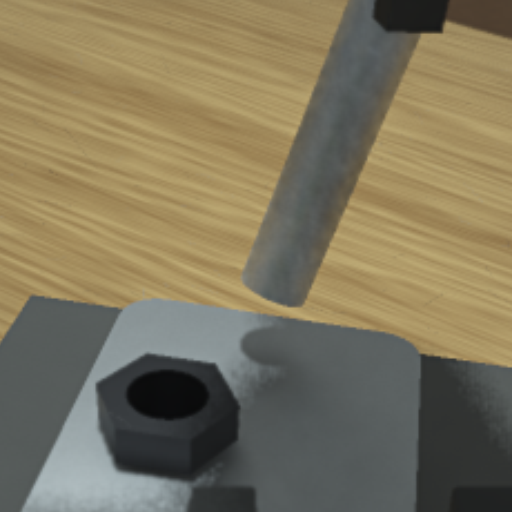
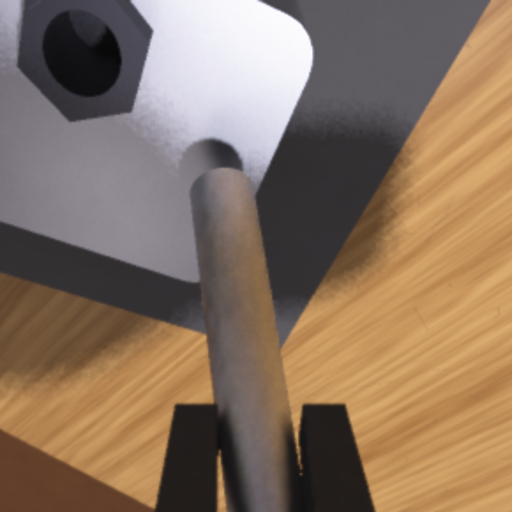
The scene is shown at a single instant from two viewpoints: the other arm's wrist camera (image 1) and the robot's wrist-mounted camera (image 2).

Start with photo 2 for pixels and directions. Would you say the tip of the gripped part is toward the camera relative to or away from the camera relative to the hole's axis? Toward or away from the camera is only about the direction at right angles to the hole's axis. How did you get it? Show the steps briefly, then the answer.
Photo 2: tip at (221, 192), hole at (82, 55)
Photo 1: tip at (272, 290), hole at (167, 394)
Let g be the gap along the axis, d the offset away from photo 2's camera, and s the offset to the right in photo 2
s ≈ 31.7 mm
In photo 2 it looks 6.1 mm out along the axis: 0.35 g + 0.88 d - 0.32 s = 6.1
In photo 1 it looks 20.7 mm out along the axis: 0.79 g - 0.08 d + 0.6 s = 20.7
Solving: g = 3.8 mm, d = 16.9 mm
So: Away
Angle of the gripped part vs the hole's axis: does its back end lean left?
No
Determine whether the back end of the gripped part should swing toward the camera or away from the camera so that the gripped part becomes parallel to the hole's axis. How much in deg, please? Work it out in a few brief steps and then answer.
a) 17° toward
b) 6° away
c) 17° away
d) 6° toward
Tip at (221, 192)
50 mm back along its center line: (251, 406)
If it were straight, that would be at (218, 347)
The difference has a component of 65.0 px away from the camera
At about 4.41 px/mm, that's 65.0 / 4.41 = 14.7 mm
Its back end leans asin(14.7 / 50) = 17° that way, so its tip points toward the camera
So: a
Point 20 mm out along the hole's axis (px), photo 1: (166, 294)
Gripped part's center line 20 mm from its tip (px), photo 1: (312, 194)
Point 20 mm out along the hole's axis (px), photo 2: (62, 96)
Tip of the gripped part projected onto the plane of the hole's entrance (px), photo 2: (221, 183)
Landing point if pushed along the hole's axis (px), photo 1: (271, 306)
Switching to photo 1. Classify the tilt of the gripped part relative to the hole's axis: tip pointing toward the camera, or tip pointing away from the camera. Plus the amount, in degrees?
Toward, 11°
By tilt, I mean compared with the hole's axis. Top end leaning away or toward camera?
away
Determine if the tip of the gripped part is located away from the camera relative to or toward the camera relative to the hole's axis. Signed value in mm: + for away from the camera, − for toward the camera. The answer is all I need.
+30.5
